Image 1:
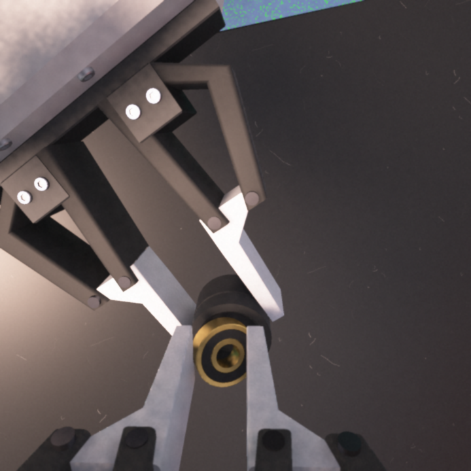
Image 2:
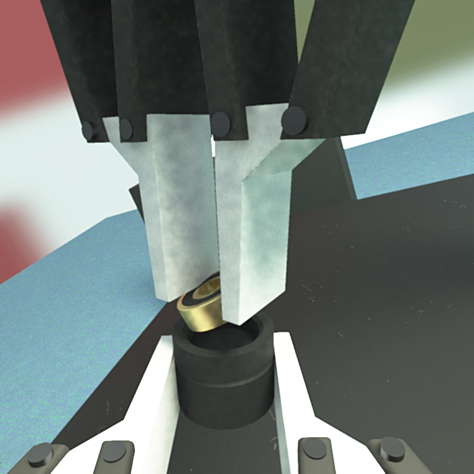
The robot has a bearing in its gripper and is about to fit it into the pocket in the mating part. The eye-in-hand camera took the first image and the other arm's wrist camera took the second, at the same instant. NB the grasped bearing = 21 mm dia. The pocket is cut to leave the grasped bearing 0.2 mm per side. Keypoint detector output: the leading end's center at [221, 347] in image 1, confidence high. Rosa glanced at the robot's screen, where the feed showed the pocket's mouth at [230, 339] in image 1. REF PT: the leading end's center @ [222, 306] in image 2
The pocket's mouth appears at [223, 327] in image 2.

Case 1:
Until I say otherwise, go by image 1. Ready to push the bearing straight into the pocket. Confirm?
Not yet. Tilt the bearing's back end 20° left and 16° farther from the camera, pivoting on its leading end. Shift the bearing 2.8 mm right and 2.9 mm farther from the camera. Then slide it straight in.
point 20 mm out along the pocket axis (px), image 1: [228, 379]
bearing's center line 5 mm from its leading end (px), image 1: [226, 353]
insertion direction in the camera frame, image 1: [0.02, -0.35, 0.94]
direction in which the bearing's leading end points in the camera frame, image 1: [-0.33, -0.11, 0.94]
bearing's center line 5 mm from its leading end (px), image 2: [213, 291]
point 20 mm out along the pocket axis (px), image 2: [219, 262]
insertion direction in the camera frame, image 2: [0.04, 0.96, 0.28]
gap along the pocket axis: 8.6 mm
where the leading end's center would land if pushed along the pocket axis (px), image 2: [223, 334]
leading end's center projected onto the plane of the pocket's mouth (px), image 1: [223, 332]
